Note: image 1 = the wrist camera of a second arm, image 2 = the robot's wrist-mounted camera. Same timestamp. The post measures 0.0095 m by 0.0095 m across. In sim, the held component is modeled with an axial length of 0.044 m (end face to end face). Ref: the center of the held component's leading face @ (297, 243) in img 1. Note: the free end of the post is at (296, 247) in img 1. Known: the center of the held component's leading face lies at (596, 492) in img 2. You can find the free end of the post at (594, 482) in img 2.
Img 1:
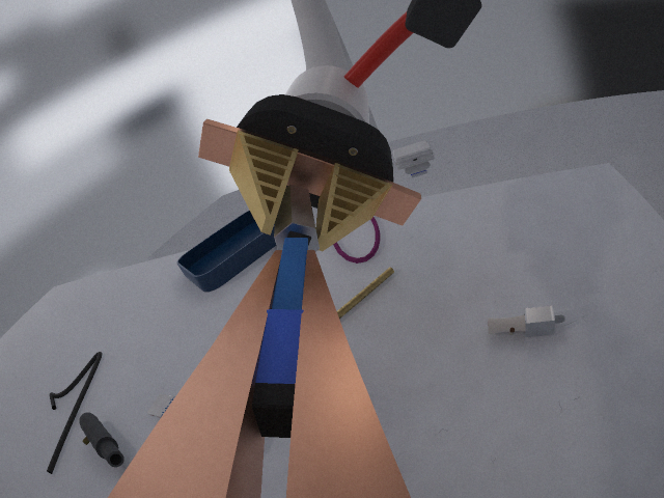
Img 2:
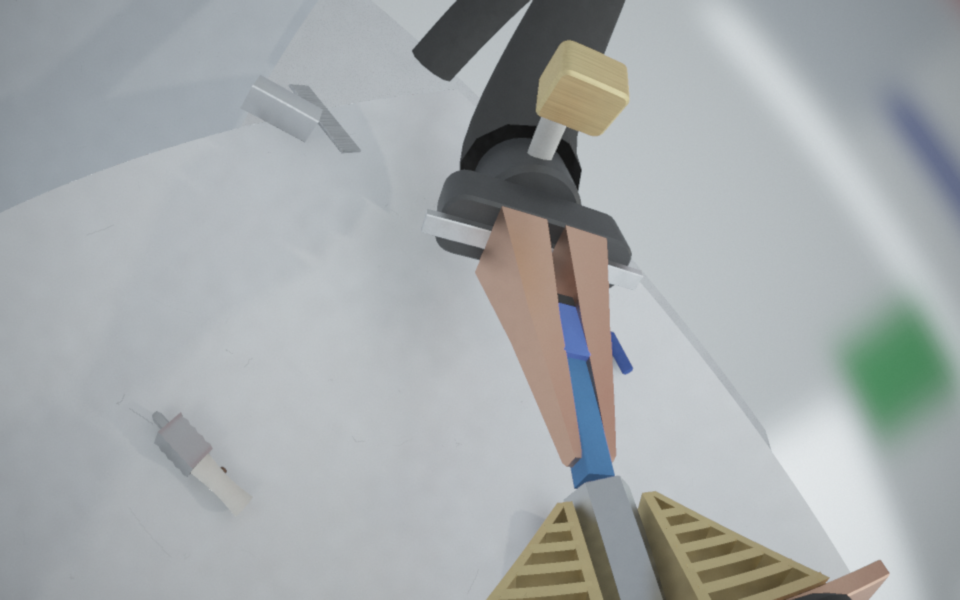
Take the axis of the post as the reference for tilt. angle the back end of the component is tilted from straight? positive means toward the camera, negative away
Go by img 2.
-3°
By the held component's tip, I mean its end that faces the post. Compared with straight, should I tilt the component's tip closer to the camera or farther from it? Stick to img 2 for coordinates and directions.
Farther from the camera.
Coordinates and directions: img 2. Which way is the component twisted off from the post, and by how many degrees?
Counterclockwise, 20°
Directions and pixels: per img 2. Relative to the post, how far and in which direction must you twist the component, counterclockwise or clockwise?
Twist it 20° clockwise.
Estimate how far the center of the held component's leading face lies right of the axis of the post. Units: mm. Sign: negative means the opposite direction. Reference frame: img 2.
0.0
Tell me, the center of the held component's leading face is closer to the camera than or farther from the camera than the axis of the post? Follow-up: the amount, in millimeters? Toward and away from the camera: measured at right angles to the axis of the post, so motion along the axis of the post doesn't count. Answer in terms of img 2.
0.0 mm
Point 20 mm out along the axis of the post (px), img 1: (299, 225)
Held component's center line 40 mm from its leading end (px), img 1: (294, 204)
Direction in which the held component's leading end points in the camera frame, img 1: [0.13, 0.53, -0.84]
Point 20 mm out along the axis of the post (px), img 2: (606, 543)
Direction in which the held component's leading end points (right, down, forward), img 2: [-0.15, -0.64, 0.76]
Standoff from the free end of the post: 3.4 mm
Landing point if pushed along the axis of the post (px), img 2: (594, 482)
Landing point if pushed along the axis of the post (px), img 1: (296, 247)
